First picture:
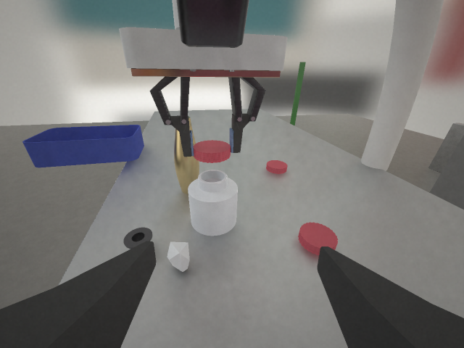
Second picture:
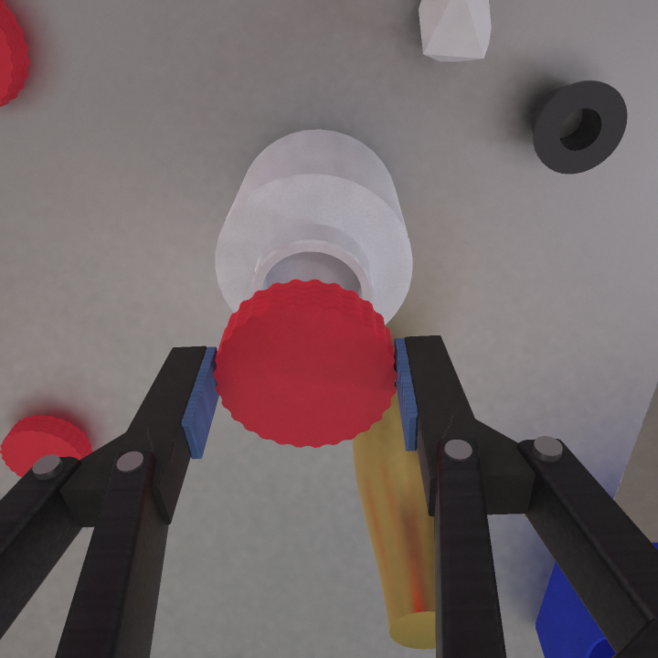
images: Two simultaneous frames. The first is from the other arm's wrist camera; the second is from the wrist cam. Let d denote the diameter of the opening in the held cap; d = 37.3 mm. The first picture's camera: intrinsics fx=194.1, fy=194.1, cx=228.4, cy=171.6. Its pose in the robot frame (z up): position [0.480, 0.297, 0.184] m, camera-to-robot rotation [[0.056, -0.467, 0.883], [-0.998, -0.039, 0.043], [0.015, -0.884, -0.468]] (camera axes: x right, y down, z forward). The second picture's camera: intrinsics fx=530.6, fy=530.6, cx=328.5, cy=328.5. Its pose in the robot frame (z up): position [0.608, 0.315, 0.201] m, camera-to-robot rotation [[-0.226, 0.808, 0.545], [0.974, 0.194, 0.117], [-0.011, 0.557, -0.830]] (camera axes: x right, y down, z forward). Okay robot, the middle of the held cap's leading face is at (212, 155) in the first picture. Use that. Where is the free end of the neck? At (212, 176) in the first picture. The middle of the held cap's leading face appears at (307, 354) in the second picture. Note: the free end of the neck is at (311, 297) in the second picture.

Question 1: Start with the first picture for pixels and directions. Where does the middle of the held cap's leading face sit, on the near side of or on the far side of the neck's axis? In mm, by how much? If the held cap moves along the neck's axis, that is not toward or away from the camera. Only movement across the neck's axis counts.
0.0 mm

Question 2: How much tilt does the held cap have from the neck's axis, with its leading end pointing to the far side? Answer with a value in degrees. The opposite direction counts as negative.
0

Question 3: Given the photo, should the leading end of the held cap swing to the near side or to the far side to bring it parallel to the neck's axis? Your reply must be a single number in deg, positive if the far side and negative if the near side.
0

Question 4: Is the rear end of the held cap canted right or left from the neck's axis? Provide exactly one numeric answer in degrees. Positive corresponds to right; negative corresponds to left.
0
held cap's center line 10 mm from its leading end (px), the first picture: (211, 147)
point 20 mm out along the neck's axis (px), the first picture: (212, 161)
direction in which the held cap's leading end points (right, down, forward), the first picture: [-0.01, 0.88, 0.47]
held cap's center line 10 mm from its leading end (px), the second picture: (305, 379)
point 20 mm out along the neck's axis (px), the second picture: (309, 336)
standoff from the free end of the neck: 27.6 mm
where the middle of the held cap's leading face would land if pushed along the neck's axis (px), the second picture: (311, 297)
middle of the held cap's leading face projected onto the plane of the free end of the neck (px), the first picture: (212, 176)

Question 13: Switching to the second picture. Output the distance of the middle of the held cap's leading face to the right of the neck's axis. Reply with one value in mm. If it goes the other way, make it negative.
0.0
